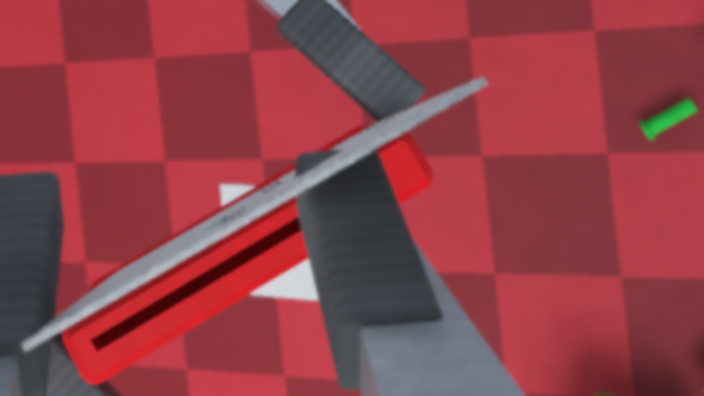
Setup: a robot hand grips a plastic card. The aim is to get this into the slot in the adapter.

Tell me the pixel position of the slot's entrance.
[222, 269]

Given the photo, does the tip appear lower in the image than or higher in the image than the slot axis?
higher

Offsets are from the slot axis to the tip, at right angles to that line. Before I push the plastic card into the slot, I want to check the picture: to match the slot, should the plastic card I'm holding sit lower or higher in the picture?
lower

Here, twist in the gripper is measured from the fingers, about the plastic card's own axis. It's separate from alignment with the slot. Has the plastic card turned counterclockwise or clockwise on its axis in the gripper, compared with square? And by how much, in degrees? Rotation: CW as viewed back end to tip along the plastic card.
25 deg counterclockwise

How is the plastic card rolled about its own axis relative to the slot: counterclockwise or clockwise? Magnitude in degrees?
1 deg clockwise

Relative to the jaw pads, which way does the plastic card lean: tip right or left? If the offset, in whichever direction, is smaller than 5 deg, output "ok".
ok

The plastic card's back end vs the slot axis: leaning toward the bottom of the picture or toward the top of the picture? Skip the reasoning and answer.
up

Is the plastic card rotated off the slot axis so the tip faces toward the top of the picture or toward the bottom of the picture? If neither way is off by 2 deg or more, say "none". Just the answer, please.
down

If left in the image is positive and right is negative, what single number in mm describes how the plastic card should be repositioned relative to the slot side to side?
+4.7 mm

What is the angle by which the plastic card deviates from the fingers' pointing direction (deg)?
34

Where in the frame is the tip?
[249, 198]

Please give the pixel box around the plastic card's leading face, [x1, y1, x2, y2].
[123, 126, 372, 272]

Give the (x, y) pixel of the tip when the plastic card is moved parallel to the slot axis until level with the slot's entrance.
[247, 193]
